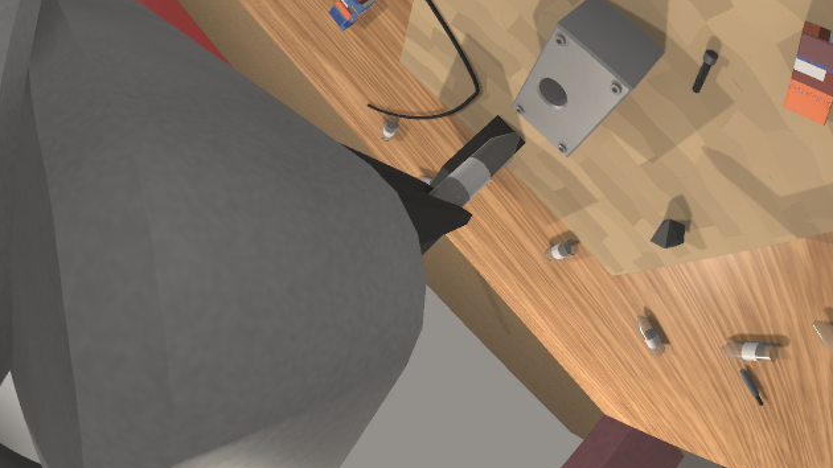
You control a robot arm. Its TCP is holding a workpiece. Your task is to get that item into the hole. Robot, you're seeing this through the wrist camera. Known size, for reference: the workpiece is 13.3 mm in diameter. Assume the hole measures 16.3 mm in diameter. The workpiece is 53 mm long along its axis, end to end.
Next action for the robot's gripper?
Swing the workpiece's rear end 3 deg to the far side, pivoting on its tip. Shift the workpiece 2.8 mm toward the top of the picture and 2.9 mm to the near side. Then guide it straight in.
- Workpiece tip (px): (516, 135)
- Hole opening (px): (551, 93)
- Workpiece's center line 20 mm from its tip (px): (488, 160)
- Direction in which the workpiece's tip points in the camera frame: [0.69, -0.65, 0.33]
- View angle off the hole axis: 51 deg
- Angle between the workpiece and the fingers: 53 deg
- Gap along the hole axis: 29.2 mm
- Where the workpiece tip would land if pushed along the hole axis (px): (553, 100)
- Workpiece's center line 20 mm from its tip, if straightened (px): (488, 162)
